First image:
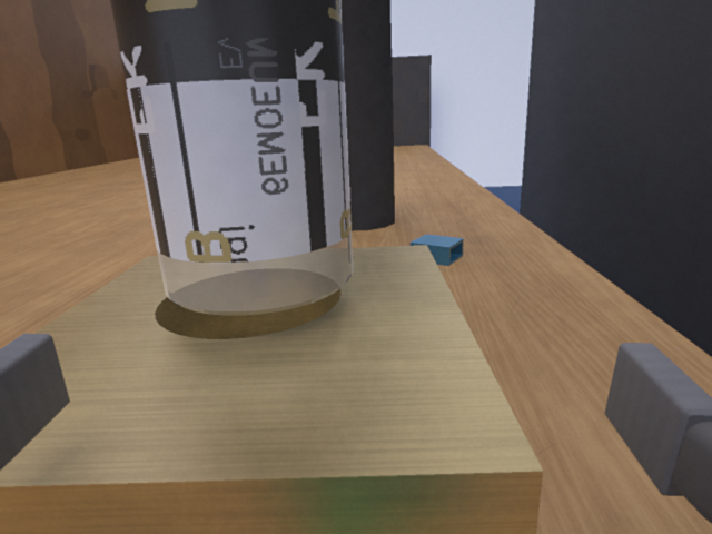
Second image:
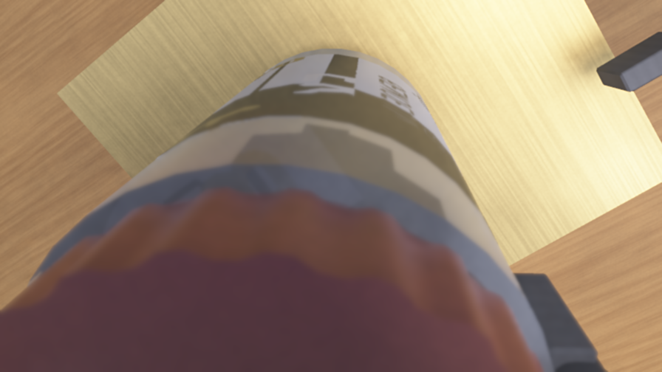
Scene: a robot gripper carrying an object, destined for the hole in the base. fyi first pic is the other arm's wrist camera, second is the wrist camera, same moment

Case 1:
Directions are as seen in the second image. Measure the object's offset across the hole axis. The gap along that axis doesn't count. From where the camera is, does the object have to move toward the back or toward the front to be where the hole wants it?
back
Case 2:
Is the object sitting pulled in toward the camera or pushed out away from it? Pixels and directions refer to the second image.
Pulled in toward the camera, 6.6 mm.
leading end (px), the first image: (262, 280)
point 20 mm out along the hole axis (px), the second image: (330, 188)
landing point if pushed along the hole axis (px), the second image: (334, 145)
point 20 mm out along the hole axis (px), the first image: (244, 241)
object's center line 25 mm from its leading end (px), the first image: (254, 205)
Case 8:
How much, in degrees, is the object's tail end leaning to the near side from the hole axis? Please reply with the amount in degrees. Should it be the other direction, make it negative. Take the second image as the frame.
0
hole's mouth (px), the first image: (251, 297)
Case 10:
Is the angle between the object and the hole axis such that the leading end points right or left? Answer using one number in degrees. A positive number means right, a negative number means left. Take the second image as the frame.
0
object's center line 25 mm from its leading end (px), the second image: (326, 181)
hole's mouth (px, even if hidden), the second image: (334, 166)
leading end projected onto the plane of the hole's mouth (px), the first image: (265, 301)
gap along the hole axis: 7.6 mm
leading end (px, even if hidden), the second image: (332, 152)
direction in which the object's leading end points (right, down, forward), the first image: [0.04, 0.95, 0.32]
